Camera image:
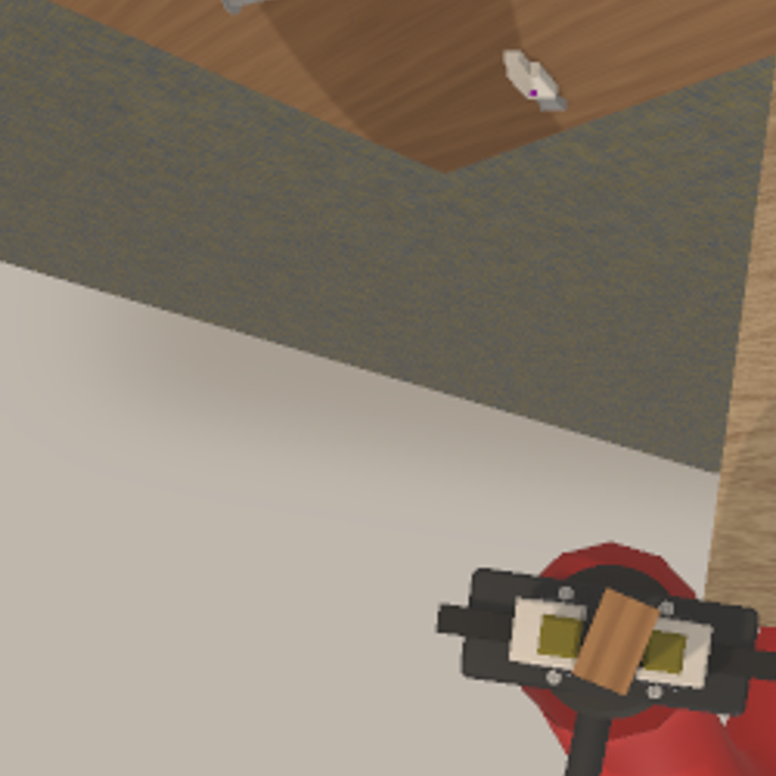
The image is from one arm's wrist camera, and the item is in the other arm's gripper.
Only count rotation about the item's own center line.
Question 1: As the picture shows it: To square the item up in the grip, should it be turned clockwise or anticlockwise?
Anticlockwise
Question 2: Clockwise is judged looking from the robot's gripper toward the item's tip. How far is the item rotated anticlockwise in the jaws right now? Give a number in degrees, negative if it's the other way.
14
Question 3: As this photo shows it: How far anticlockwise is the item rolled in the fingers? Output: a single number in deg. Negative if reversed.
-14
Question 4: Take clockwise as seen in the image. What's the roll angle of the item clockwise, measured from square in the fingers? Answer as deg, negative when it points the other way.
14
